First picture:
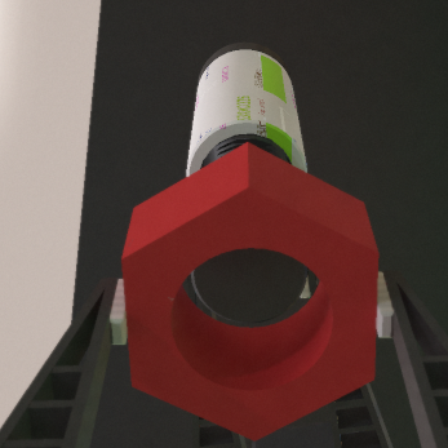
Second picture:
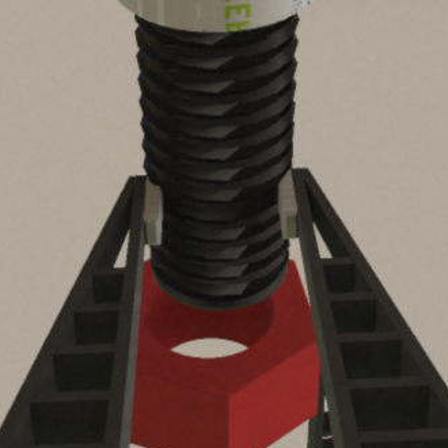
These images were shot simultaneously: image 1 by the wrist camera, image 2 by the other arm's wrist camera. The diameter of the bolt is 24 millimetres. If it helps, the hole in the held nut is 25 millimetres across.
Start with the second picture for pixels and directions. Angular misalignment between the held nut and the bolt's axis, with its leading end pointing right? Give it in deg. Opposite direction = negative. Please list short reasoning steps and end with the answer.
Leading end at (208, 309)
20 mm back along its center line: (210, 382)
If it were straight, that would be at (210, 381)
The difference has a component of 0.2 px right
At about 4.99 px/mm, that's 0.2 / 4.99 = 0.0 mm
Its tail end leans asin(0.0 / 20) = 0° that way
So: 0
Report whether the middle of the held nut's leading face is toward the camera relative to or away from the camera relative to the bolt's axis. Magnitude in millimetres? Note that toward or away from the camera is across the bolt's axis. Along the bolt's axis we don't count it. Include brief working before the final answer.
The second picture: leading end at (208, 309), bolt at (219, 264)
The first picture: leading end at (250, 264), bolt at (249, 273)
Let g be the gap along the axis, d the offset away from the second picture's camera, and s the offset to the right in the second picture
s ≈ -2.1 mm
In the second picture it looks 8.3 mm out along the axis: 0.74 g - 0.67 d - 0.01 s = 8.3
In the first picture it looks -1.6 mm out along the axis: 0.43 g - 0.89 d + 0.14 s = -1.6
Solving: g = 22.2 mm, d = 12.2 mm
So: 12.2 mm away
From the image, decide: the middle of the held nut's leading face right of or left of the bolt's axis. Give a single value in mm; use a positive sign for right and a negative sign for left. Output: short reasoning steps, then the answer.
Leading end at (208, 309), bolt at (219, 264)
Gap along the axis ≈ 22.3 mm
Pushed straight on, it lands at (206, 218)
Its miss has a component of 12.4 px left
Scale that way ≈ 5.77 px/mm
Offset = 12.4 / 5.77 = 2.1 mm
So: -2.1
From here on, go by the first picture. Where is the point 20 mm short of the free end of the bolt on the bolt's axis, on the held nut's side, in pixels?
(250, 321)
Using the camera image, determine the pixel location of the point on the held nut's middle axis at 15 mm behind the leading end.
(251, 305)
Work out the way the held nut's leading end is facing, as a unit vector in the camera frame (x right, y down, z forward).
[-0.03, -0.42, 0.91]
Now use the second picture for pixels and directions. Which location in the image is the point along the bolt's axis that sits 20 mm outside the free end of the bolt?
(220, 348)
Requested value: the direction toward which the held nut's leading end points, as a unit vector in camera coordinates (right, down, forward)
[-0.02, -0.82, -0.57]
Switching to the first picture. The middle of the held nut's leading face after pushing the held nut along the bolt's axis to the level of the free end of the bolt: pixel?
(249, 214)
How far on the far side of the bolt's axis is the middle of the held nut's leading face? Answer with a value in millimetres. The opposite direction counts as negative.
-12.4
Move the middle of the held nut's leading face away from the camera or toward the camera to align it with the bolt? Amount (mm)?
12.4 mm away
